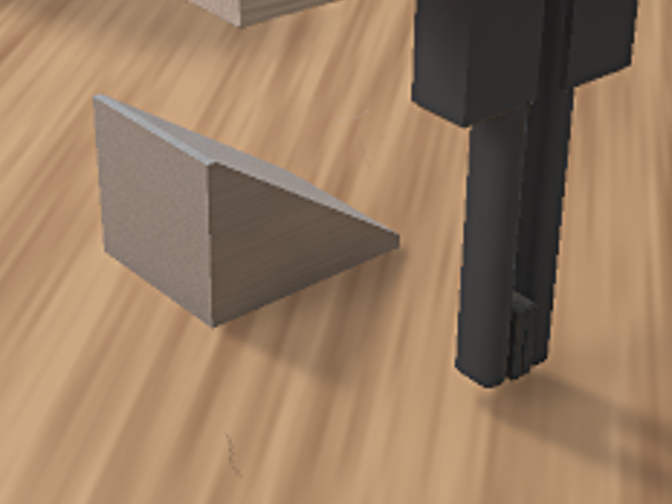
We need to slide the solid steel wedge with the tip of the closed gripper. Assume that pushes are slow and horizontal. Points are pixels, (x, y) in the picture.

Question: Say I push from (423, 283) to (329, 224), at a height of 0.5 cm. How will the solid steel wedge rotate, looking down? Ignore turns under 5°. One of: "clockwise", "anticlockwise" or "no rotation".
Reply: anticlockwise
